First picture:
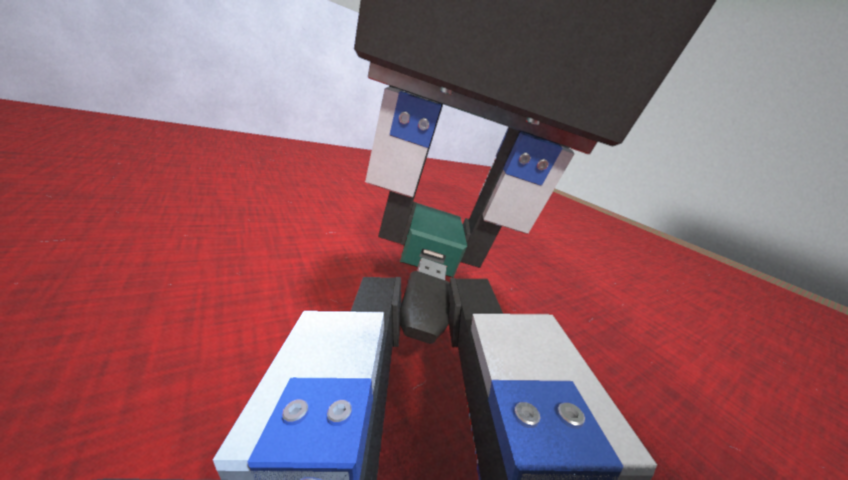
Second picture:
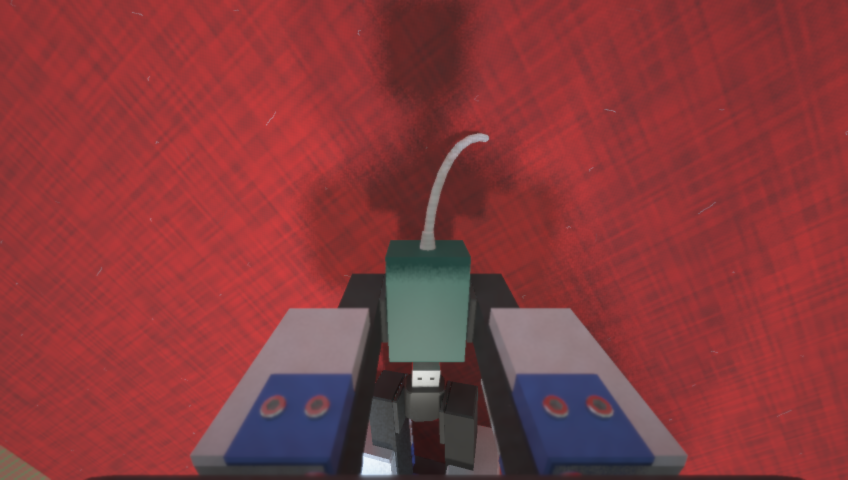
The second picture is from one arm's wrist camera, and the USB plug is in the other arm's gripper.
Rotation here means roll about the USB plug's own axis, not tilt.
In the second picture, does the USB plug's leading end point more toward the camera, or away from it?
toward
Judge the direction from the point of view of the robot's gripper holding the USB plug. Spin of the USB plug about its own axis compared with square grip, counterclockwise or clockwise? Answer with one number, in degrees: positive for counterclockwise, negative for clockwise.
-17
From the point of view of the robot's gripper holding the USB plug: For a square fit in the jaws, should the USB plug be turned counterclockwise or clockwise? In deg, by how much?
counterclockwise, 17 degrees
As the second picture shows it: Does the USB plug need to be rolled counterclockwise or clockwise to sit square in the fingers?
clockwise
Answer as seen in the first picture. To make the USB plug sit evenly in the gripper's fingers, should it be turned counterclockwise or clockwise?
counterclockwise
